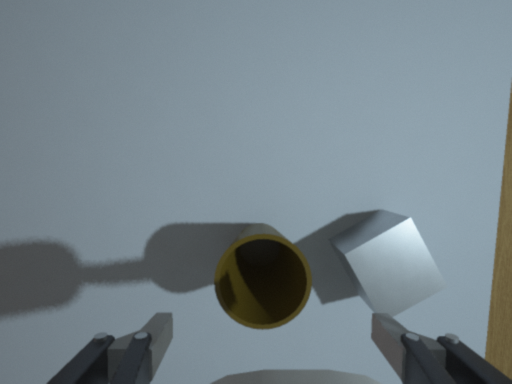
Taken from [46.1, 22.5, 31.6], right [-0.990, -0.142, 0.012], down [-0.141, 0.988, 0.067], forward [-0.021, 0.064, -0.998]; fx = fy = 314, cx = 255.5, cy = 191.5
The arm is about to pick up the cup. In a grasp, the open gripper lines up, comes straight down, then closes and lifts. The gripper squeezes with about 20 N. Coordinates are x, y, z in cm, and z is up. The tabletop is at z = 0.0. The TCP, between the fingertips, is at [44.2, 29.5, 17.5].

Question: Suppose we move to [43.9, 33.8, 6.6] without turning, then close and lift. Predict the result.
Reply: It slips out as the fingers close.

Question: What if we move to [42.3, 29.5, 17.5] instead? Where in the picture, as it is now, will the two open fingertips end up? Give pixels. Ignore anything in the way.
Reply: [213, 330] and [411, 331]

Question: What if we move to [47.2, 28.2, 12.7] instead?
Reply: [146, 260] and [297, 261]

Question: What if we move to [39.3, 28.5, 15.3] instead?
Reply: [276, 300] and [447, 301]

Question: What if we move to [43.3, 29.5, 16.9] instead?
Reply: [194, 321] and [384, 322]

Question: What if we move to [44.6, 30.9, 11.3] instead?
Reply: [187, 300] and [326, 300]
